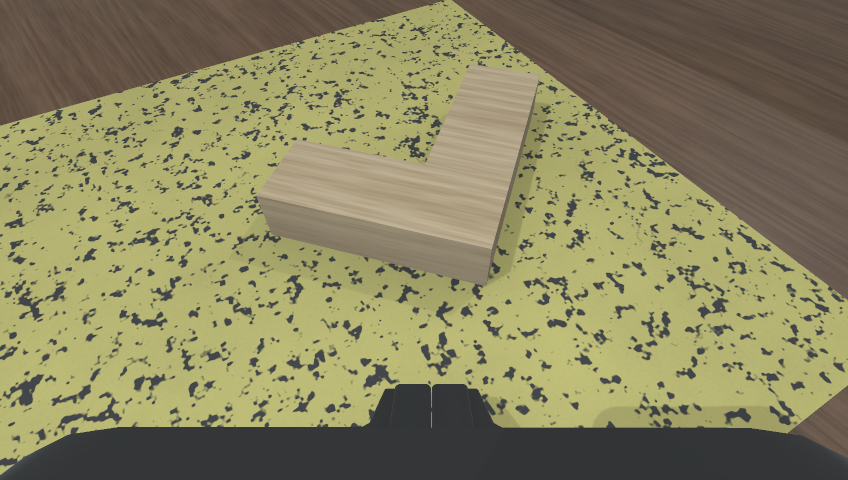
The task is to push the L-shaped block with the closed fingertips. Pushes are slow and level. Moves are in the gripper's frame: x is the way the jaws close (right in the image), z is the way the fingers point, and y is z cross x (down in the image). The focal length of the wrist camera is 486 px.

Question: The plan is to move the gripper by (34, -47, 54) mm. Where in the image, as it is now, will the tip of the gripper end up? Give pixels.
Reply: (529, 202)

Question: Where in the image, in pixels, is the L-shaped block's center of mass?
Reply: (434, 173)

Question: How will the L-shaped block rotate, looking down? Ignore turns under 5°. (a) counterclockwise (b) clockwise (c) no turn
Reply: a

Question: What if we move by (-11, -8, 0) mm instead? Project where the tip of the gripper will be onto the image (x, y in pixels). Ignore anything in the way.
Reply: (385, 380)

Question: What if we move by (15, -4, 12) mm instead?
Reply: (485, 372)

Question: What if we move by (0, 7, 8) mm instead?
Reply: (431, 416)
